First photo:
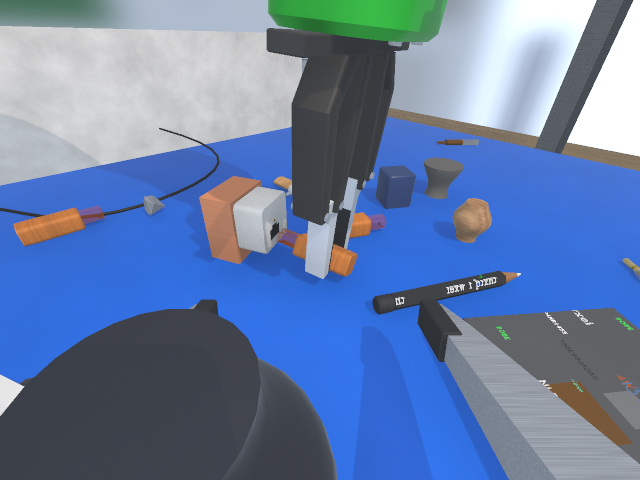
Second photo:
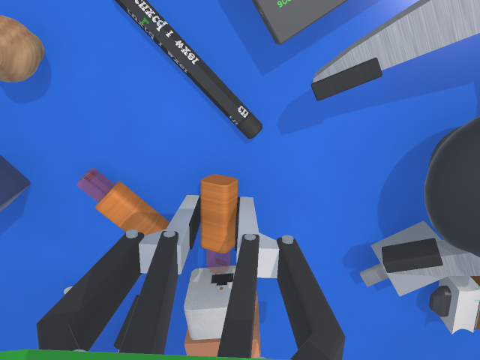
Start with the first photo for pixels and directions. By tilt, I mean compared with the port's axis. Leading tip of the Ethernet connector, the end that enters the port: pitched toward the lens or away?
Away

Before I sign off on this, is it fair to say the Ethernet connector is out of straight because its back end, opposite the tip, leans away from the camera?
No

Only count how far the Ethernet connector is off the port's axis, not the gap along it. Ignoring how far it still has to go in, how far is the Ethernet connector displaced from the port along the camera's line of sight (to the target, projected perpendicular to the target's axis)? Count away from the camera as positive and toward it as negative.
+4.4 mm

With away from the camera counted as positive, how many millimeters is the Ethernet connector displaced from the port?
4.4 mm

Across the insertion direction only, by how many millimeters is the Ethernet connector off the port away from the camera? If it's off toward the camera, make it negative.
+4.4 mm

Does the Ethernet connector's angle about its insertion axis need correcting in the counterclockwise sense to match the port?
Yes.

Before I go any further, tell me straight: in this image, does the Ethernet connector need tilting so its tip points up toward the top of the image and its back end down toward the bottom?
No

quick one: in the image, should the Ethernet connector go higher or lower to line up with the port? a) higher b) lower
a

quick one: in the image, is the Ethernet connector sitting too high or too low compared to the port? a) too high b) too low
b

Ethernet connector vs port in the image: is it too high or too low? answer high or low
low
